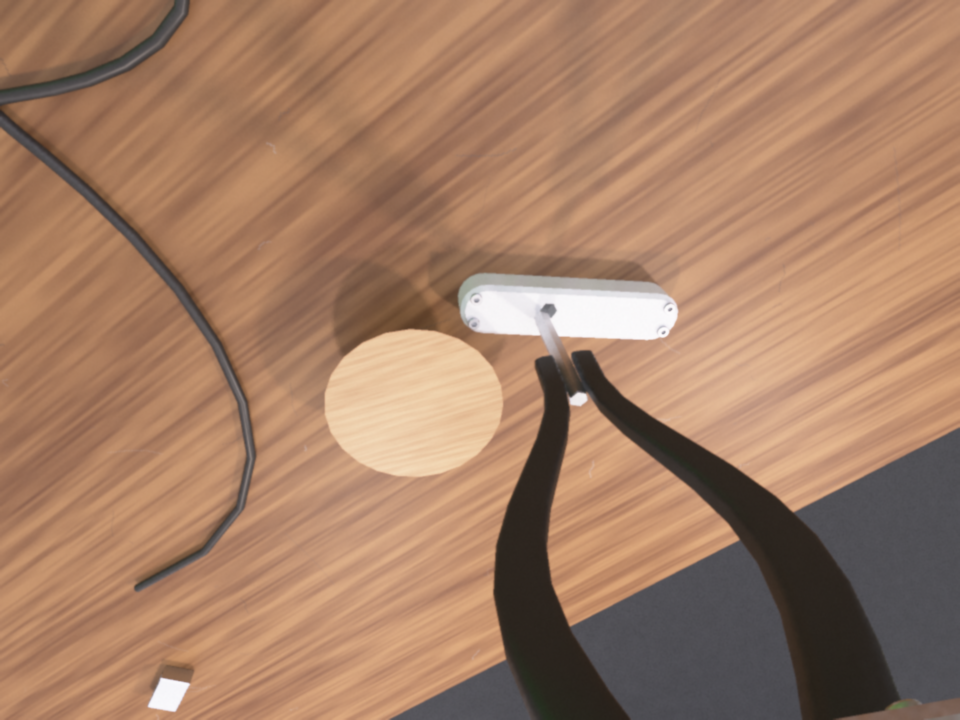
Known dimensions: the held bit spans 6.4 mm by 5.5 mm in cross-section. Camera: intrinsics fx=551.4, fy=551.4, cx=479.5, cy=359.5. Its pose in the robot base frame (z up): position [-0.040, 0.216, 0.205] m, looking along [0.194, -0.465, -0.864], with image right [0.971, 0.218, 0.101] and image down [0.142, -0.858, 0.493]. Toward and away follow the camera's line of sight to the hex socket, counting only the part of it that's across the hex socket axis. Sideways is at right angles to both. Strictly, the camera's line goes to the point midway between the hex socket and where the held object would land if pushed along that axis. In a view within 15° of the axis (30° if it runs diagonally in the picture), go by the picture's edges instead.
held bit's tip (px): [541, 318]
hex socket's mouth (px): [548, 310]
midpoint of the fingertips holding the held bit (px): [562, 357]
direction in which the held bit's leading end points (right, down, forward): [-0.15, -0.57, 0.81]
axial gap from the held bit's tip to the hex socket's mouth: 0.0020 m
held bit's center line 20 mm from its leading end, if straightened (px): [552, 342]
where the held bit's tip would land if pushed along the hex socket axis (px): [540, 315]
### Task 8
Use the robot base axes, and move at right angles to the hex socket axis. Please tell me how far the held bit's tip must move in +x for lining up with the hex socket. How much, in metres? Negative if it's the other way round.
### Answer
0.0027
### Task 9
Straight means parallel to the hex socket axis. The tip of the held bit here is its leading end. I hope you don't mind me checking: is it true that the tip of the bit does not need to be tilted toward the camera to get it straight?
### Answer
Yes
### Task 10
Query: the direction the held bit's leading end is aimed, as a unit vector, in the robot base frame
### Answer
[-0.07, 0.08, -0.99]
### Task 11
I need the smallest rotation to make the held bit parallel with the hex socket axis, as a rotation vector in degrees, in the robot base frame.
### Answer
[-5, -4, 0]
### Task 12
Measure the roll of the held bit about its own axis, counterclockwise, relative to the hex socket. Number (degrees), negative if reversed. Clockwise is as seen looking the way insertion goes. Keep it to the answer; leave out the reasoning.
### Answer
-10
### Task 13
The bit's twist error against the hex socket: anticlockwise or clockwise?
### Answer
The twist error is clockwise.
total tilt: 6 deg
